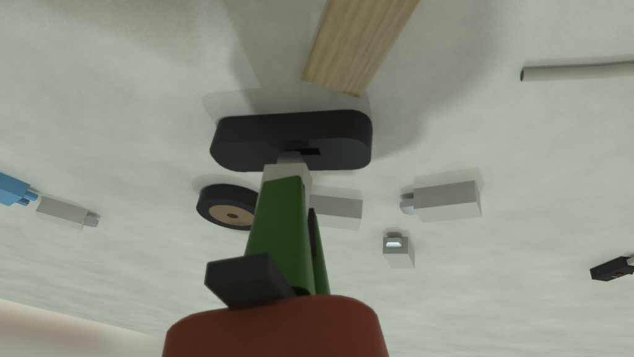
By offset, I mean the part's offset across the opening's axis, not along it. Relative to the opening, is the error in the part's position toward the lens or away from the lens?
Away from the lens
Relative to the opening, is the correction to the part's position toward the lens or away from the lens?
Toward the lens
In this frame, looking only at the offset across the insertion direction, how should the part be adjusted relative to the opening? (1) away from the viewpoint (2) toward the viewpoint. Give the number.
2
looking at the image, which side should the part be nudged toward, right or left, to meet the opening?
right
